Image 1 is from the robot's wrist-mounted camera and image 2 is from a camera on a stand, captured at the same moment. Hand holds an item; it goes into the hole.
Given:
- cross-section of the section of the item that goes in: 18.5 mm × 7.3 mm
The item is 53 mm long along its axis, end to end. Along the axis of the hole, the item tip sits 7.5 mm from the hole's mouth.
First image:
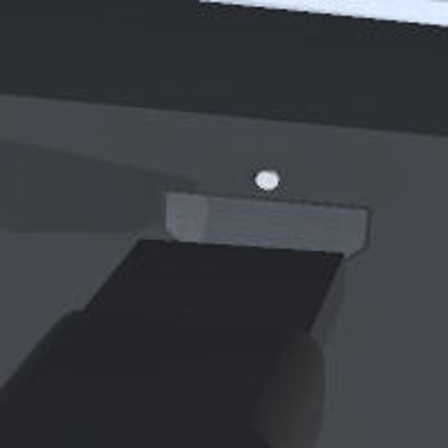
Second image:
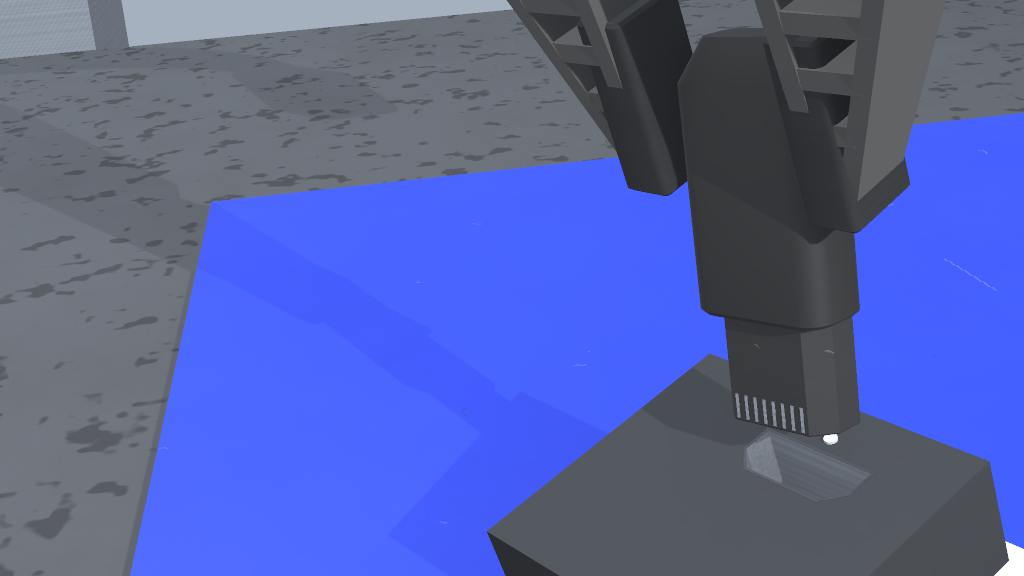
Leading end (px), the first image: (242, 281)
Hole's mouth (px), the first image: (265, 231)
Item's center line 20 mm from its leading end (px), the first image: (167, 411)
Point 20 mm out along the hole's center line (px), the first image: (222, 405)
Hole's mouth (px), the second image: (799, 467)
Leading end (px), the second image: (788, 419)
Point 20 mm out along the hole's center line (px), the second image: (767, 351)
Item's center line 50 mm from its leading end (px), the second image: (755, 53)
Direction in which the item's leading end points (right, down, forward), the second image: [0.13, 0.96, 0.26]
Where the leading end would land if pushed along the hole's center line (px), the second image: (800, 461)
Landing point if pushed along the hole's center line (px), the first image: (258, 223)

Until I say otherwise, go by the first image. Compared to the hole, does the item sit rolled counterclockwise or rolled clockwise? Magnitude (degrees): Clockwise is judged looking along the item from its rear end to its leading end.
Counterclockwise, 5 degrees

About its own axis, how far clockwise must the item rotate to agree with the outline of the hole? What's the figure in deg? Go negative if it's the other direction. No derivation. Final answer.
5

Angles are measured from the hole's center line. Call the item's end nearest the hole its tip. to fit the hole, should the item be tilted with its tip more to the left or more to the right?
left

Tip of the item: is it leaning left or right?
Right.

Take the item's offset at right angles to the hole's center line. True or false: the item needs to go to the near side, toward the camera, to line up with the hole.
False

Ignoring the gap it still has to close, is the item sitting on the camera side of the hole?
Yes

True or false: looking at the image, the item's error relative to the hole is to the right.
False

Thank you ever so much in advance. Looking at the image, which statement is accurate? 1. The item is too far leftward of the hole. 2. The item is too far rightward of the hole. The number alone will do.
1

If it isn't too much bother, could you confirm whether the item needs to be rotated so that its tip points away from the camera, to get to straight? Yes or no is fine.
No
